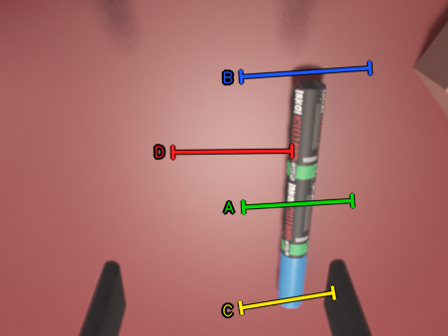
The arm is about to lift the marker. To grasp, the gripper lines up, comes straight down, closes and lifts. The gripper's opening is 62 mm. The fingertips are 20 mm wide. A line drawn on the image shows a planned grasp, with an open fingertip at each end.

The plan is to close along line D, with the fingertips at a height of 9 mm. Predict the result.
A finger hits the marker on the way in.
